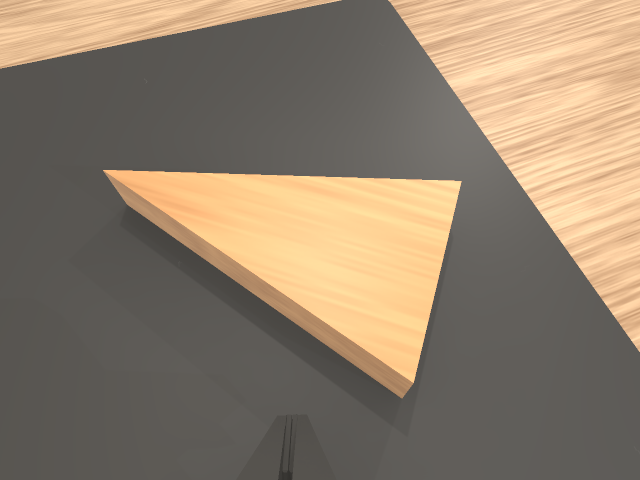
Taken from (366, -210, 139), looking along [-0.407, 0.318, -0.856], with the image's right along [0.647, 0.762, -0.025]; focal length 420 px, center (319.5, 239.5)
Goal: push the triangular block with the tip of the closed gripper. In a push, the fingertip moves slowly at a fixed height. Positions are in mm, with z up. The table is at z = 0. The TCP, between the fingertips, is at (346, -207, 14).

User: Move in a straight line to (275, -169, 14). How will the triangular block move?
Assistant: It slides, and turns clockwise by about 25° (seen from above).

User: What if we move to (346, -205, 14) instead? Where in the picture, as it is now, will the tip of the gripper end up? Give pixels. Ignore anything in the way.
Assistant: (300, 414)

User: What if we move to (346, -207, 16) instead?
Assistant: (292, 420)

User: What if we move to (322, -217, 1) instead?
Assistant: (226, 387)
